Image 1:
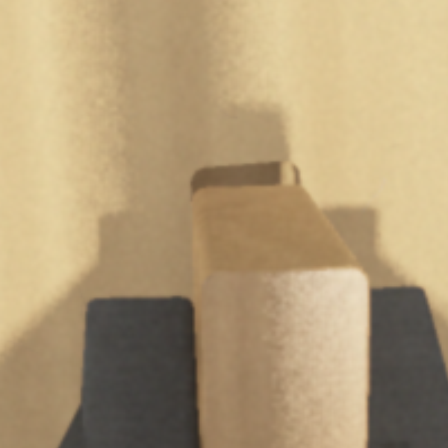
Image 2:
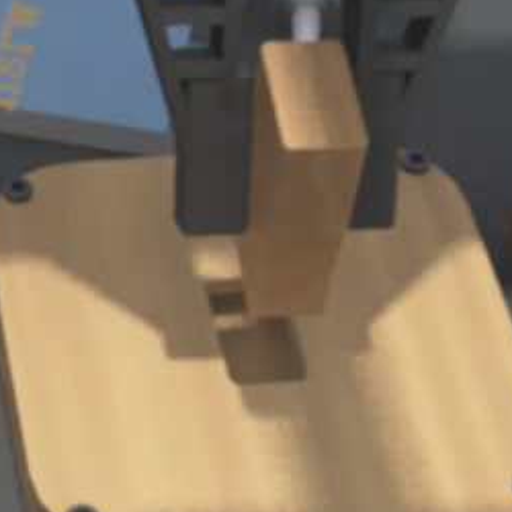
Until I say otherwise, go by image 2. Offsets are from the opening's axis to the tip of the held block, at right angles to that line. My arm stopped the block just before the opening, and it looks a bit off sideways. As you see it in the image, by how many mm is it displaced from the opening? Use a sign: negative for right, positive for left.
-1.1 mm
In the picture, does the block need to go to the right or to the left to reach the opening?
It needs to go to the left.
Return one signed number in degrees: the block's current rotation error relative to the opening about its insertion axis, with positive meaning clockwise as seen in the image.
3
